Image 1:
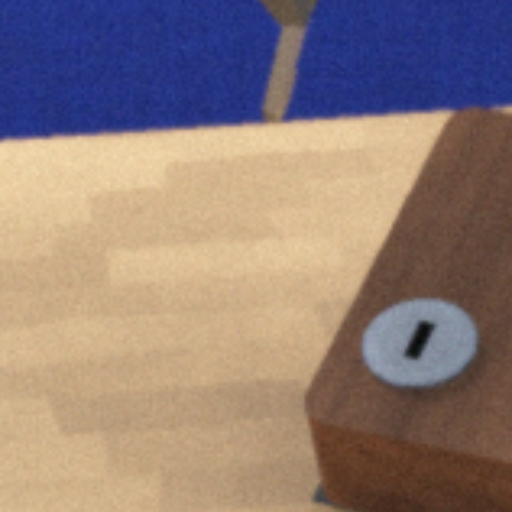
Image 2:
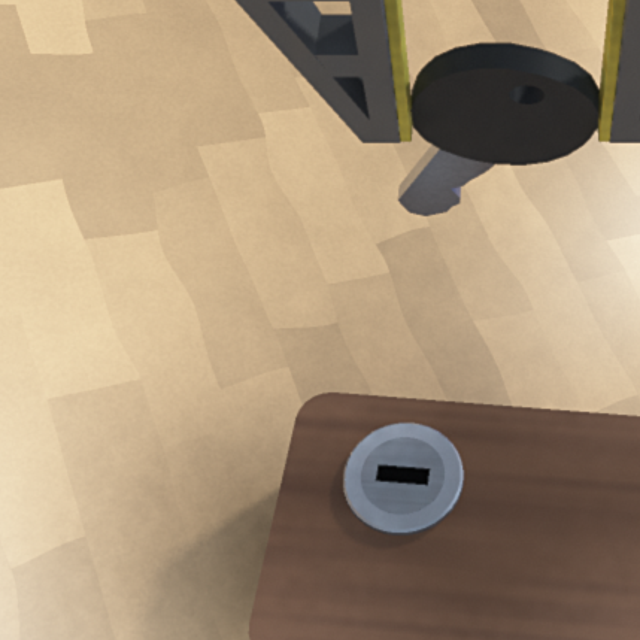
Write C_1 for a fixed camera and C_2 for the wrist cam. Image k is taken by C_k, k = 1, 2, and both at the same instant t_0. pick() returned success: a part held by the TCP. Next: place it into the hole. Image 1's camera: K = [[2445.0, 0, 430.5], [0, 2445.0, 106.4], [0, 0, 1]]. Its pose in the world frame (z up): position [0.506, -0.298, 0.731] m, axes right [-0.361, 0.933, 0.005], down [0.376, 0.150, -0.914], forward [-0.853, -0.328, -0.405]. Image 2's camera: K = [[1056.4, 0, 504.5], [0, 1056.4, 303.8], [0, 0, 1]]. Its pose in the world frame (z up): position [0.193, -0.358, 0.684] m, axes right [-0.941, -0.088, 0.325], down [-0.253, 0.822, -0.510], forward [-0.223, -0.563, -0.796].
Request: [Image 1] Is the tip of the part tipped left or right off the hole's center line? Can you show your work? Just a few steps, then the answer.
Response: Tip at x=272, y=120
10 mm back along its center line: x=286, y=65
If it were straight, that would be at x=263, y=74
The difference has a component of 24.1 px right
At about 6.2 px/mm, that's 24.1 / 6.2 = 3.9 mm
Its rear end leans asin(3.9 / 10) = 23° that way, so its tip points left
Answer: left
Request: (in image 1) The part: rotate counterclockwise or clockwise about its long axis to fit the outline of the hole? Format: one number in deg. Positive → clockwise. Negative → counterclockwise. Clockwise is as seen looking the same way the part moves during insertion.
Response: +5
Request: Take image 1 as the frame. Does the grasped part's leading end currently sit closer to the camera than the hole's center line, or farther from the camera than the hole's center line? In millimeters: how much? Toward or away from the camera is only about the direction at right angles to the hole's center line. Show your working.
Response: Image 1: tip at x=272, y=120, hole at x=419, y=340
Image 2: tip at x=418, y=207, hole at x=402, y=474
Let g be the gap along the axis, d the offset away from image 1's camera, and s the offset to the right in image 1
s ≈ -17.2 mm
In image 1 it looks 39.4 mm out along the axis: 0.68 g + 0.73 d + 0.02 s = 39.4
In image 2 it looks 9.1 mm across the axis (right is positive): 0.98 d + 0.2 s = 9.1
Solving: g = 44.7 mm, d = 12.8 mm
Answer: farther, 12.8 mm
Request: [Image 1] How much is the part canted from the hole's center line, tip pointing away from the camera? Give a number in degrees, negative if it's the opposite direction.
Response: -17
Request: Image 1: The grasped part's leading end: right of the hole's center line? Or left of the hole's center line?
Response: left
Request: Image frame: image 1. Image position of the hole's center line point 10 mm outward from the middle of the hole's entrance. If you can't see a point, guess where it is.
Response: x=412, y=300
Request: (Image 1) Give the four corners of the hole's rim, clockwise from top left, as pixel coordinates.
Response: x=420, y=320, x=436, y=323, x=418, y=360, x=402, y=357
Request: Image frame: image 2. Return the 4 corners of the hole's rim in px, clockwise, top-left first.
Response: x=378, y=464, x=430, y=468, x=428, y=485, x=375, y=481
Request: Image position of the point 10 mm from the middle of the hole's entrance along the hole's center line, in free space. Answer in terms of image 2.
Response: x=397, y=447
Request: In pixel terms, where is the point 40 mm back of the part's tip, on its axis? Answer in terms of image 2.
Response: x=537, y=71
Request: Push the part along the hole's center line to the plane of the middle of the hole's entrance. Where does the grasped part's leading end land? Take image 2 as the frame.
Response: x=435, y=367
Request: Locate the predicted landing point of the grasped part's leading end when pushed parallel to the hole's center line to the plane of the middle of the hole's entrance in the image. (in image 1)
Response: x=312, y=307
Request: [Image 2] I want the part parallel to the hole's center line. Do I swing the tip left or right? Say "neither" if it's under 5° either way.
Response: right
